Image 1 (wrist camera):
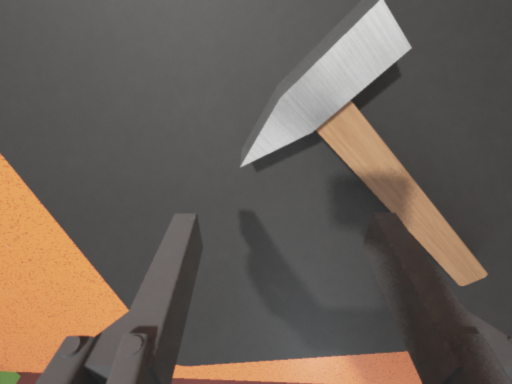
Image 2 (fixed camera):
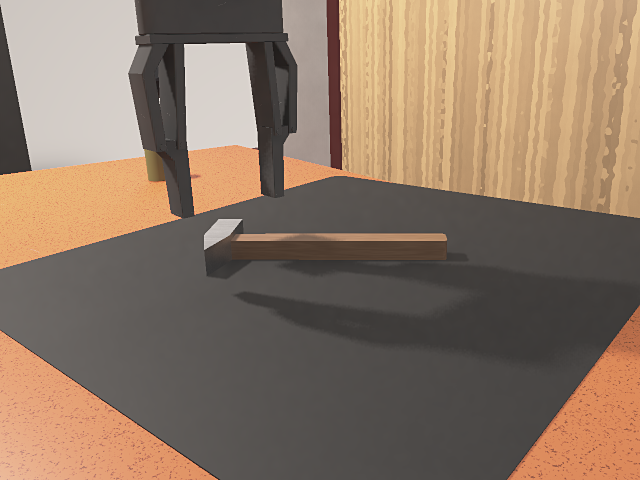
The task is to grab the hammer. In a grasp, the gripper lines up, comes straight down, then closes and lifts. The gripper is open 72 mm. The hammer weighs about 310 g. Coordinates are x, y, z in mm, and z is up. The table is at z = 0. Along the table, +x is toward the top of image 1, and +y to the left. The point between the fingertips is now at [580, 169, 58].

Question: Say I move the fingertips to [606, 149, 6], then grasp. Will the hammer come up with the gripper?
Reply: No.

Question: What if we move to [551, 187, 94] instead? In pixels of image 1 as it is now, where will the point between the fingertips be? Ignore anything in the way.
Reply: [241, 350]

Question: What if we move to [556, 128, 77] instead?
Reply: [380, 303]

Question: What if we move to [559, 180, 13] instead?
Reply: [258, 205]

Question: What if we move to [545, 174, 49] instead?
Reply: [269, 265]
